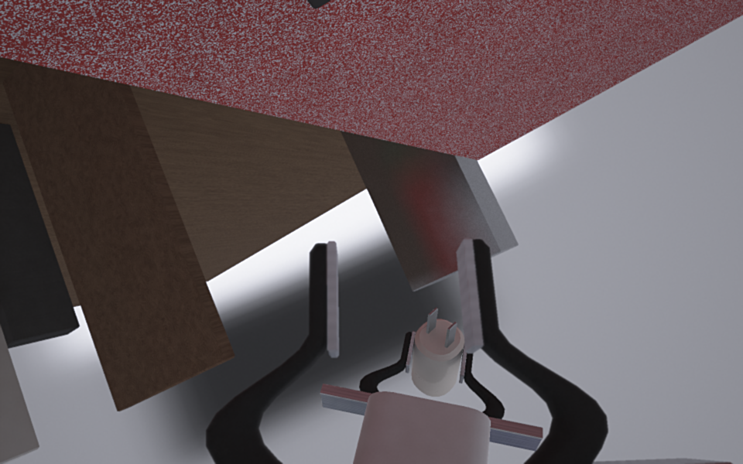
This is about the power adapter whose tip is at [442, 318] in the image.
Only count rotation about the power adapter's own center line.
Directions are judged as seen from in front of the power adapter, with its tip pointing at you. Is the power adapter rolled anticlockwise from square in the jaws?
No
